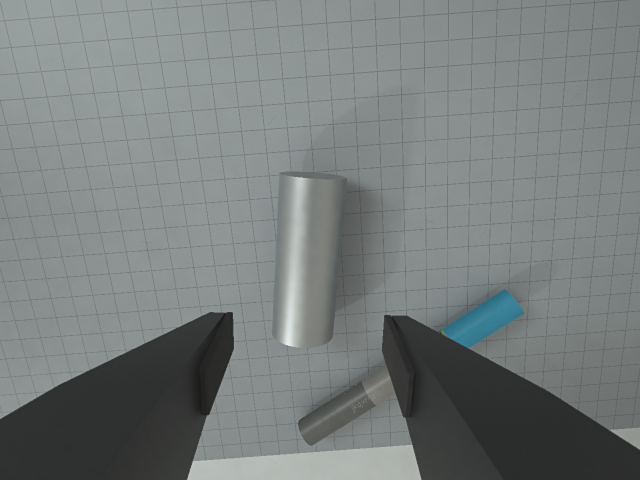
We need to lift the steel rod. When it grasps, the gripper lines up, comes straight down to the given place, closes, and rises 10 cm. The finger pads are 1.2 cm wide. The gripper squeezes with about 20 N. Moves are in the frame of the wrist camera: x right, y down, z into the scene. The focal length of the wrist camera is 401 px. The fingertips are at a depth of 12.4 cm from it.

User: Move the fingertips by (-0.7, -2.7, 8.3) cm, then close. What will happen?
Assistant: It's held firmly, and lifts cleanly.
